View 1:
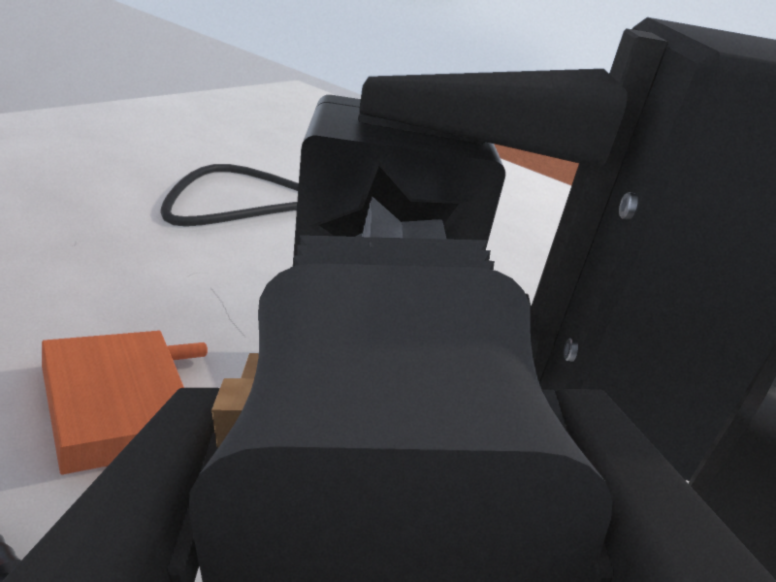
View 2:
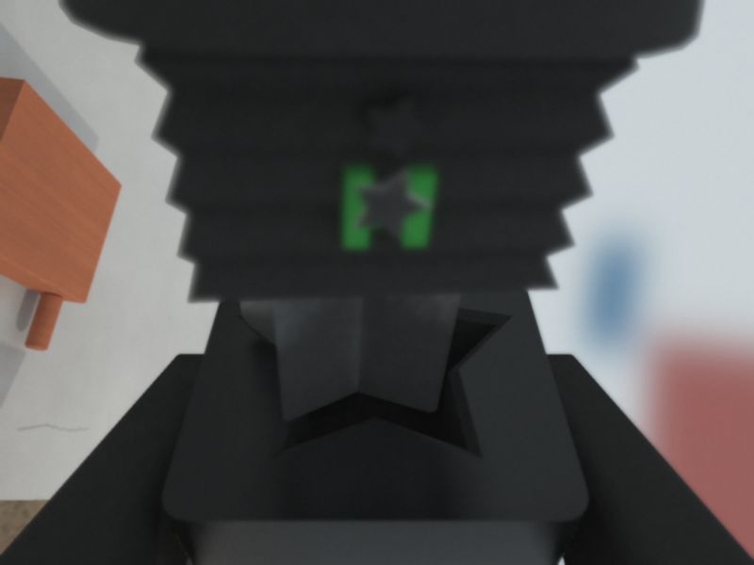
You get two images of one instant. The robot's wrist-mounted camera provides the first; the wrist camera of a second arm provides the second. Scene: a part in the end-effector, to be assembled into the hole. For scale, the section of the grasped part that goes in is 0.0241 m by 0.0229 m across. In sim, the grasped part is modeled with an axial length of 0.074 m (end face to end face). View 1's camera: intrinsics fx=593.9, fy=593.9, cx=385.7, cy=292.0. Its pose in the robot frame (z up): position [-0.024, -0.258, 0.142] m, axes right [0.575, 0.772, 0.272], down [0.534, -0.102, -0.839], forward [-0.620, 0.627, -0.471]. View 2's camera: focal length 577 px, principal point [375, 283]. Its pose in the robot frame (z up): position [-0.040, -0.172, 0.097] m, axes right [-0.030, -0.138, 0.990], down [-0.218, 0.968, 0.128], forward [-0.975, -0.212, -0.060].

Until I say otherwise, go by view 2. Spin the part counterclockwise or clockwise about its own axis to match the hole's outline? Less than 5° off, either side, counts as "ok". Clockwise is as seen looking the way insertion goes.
Clockwise
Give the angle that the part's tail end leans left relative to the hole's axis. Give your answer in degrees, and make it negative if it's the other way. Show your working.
Tip at [351, 343]
30 mm back along its center line: [363, 78]
If it were straight, that would be at [341, 77]
The difference has a component of 22.1 px right
At about 13.04 px/mm, that's 22.1 / 13.04 = 1.7 mm
Its tail end leans asin(1.7 / 30) = 3° that way, so its tip points left
Answer: -3
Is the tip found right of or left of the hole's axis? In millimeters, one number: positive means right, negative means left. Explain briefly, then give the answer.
Tip at [351, 343], hole at [375, 349]
Gap along the axis ≈ 0.8 mm
Pushed straight in, it lands at [351, 348]
Its miss has a component of 23.2 px left
Scale that way ≈ 8.94 px/mm
Offset = 23.2 / 8.94 = 2.6 mm
Answer: -2.6
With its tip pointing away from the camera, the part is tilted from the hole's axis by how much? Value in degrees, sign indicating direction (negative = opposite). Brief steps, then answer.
Tip at [351, 343]
30 mm back along its center line: [363, 78]
If it were straight, that would be at [341, 77]
The difference has a component of 0.7 px toward the camera
At about 5.09 px/mm, that's 0.7 / 5.09 = 0.1 mm
Its tail end leans asin(0.1 / 30) = 0° that way
Answer: 0
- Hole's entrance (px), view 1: [391, 237]
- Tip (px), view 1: [389, 249]
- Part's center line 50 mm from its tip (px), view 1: [393, 409]
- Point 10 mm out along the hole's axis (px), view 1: [392, 261]
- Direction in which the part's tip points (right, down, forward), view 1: [-0.01, -0.49, 0.87]
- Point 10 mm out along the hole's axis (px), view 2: [375, 281]
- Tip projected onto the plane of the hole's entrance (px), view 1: [389, 248]
